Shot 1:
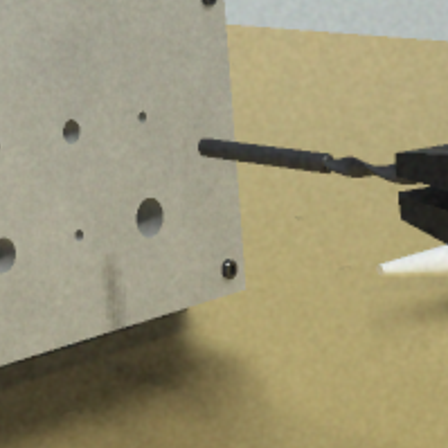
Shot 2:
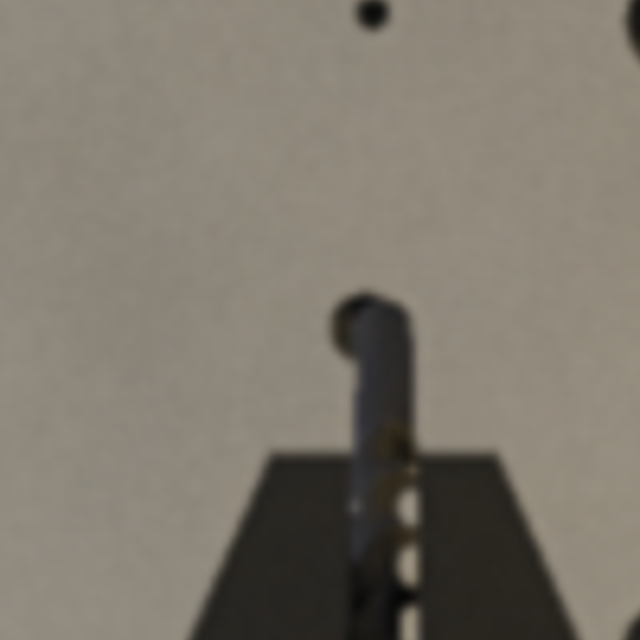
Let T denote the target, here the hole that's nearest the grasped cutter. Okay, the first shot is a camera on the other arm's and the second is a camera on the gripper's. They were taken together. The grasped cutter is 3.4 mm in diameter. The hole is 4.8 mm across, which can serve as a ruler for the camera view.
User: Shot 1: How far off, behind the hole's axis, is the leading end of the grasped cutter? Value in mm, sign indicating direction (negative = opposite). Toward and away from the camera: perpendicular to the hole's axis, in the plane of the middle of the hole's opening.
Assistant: 7
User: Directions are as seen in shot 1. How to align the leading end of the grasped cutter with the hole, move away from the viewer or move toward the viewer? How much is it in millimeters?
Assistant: toward, 7 mm
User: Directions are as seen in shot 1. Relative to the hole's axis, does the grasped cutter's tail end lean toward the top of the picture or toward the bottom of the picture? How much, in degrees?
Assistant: 0 degrees
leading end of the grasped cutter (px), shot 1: (202, 147)
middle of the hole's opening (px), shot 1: (71, 131)
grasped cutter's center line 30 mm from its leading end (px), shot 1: (357, 167)
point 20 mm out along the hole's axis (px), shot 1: (154, 143)
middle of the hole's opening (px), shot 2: (364, 328)
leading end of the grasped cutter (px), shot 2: (384, 326)
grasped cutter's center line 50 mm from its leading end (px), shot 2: (384, 622)
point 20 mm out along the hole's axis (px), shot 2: (363, 415)
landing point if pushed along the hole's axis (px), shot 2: (384, 226)
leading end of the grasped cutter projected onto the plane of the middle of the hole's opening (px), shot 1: (95, 132)
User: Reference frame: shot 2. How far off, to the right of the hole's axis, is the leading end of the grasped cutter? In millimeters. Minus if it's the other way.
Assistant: 1
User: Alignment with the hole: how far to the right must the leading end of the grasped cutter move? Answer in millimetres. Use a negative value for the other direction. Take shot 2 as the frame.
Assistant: -1
